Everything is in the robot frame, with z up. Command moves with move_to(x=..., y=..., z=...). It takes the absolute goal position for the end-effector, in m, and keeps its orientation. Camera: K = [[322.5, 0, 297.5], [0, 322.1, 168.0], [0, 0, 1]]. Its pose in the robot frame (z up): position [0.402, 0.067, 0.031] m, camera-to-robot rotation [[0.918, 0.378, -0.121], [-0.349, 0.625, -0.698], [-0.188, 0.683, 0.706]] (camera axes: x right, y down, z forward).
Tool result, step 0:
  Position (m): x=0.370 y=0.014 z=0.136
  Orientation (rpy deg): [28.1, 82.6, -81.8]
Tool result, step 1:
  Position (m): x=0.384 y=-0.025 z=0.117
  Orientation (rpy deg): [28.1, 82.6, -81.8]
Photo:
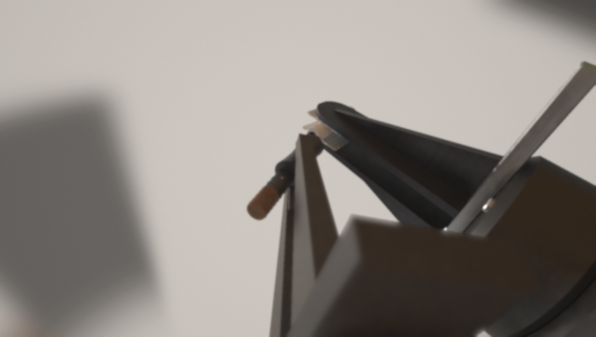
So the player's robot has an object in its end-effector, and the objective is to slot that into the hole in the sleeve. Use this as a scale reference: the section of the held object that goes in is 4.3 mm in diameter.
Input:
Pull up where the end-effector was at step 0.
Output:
x=0.370 y=0.014 z=0.136

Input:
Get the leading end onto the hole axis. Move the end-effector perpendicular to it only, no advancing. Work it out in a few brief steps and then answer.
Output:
Now at x=0.384 y=-0.025 z=0.117
Move by x=-0.003 y=-0.001 z=0.001
x: 0.384 - 0.003 = 0.381
y: -0.025 - 0.001 = -0.026
z: 0.117 + 0.001 = 0.118
=> move_to(x=0.381, y=-0.026, z=0.118)
